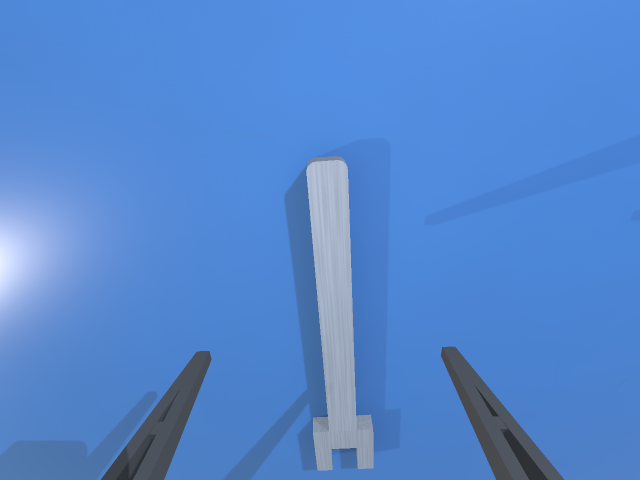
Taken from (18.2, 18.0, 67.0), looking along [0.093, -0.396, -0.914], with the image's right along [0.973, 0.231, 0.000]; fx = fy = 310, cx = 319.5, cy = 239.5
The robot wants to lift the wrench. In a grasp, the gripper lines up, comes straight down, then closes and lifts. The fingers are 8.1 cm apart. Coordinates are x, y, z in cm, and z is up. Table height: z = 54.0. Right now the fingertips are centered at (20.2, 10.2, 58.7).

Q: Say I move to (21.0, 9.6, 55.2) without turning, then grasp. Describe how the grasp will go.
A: The fingers miss it, and close on air.

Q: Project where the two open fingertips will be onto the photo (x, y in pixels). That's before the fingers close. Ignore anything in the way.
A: (250, 311) and (425, 307)

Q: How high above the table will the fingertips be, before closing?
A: 1.2 cm

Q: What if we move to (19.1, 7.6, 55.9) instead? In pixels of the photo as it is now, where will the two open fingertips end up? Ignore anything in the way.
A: (200, 348) and (375, 345)

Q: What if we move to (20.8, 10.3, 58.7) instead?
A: (228, 355) and (459, 351)

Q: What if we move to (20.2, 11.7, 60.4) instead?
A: (196, 358) and (484, 353)

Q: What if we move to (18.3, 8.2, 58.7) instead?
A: (153, 384) and (371, 381)

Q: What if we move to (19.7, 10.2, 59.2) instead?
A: (189, 364) and (431, 359)

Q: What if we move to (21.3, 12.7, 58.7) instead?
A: (250, 303) and (502, 299)
